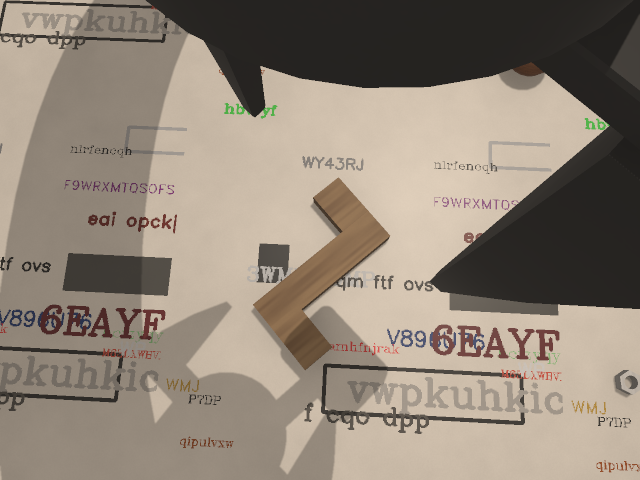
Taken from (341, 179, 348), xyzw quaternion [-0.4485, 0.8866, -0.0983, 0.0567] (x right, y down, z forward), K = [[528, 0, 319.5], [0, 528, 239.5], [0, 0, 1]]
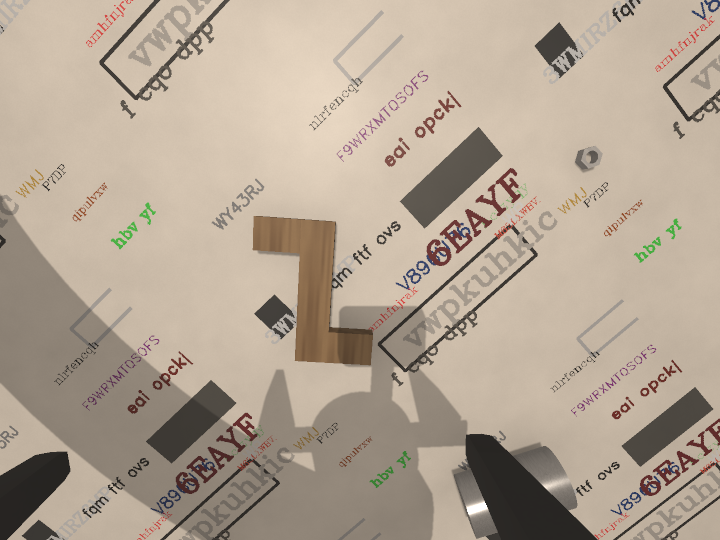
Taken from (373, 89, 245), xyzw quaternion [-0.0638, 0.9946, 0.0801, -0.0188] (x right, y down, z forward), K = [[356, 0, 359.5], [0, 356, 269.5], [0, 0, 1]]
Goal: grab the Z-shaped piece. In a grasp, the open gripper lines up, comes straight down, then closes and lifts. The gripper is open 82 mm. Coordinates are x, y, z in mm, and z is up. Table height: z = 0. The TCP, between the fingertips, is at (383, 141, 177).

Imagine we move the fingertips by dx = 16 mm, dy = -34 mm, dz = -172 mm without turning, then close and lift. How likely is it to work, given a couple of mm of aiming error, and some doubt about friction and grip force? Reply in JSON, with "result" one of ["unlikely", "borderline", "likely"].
{"result": "likely"}

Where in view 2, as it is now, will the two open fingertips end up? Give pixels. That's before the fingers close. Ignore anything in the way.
(246, 234) and (369, 230)

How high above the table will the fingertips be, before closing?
5 mm

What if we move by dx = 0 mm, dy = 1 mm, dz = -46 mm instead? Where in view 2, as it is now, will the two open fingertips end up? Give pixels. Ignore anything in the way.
(176, 367) and (421, 357)

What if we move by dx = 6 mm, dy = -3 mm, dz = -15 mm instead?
(88, 404) and (424, 391)

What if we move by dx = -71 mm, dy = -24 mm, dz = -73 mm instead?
(389, 302) and (587, 295)

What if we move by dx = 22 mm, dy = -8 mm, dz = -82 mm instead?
(165, 305) and (357, 299)
